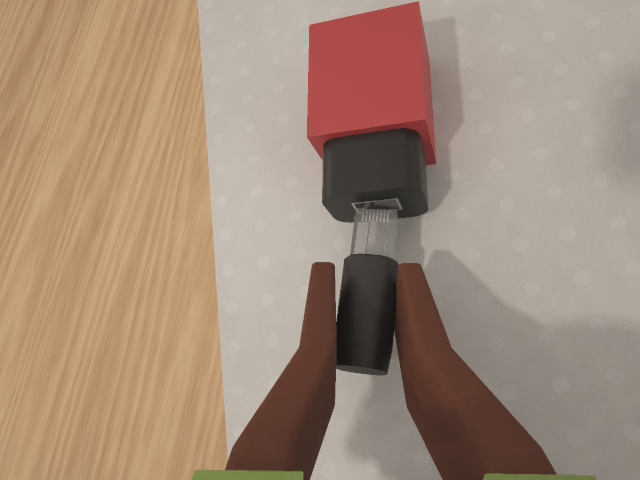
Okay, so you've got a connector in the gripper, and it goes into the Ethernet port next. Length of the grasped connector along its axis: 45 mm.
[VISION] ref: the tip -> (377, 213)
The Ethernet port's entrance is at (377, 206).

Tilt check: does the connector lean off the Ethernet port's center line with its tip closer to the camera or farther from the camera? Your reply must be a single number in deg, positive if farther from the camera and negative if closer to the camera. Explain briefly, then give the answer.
If it were straight, the connector would be seen about 69° from end-on
It's seen about 66° from end-on
Its tail end leans 69 - 66 = 3° closer to the camera, so its tip points farther from the camera
=> 3
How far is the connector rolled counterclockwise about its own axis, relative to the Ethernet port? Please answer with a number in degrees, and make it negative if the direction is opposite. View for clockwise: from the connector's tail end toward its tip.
-7
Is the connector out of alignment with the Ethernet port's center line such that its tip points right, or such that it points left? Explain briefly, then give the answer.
Tip at (377, 213)
30 mm back along its center line: (366, 315)
If it were straight, that would be at (379, 317)
The difference has a component of 13.4 px left
At about 3.75 px/mm, that's 13.4 / 3.75 = 3.6 mm
Its tail end leans asin(3.6 / 30) = 7° that way, so its tip points right
=> Right
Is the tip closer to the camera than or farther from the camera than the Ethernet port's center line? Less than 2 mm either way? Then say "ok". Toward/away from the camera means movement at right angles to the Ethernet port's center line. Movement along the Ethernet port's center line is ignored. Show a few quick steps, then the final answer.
Tip at (377, 213), Ethernet port at (377, 206)
Gap along the axis ≈ 2.1 mm
Pushed straight in, it lands at (376, 206)
Its miss has a component of 0.2 px farther from the camera
Scale that way ≈ 1.31 px/mm
Offset = 0.2 / 1.31 = 0.2 mm
=> ok
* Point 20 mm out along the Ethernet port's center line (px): (378, 273)
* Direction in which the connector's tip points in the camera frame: [0.14, -0.93, 0.35]
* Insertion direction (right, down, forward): [0.01, -0.95, 0.32]
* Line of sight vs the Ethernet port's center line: 68°
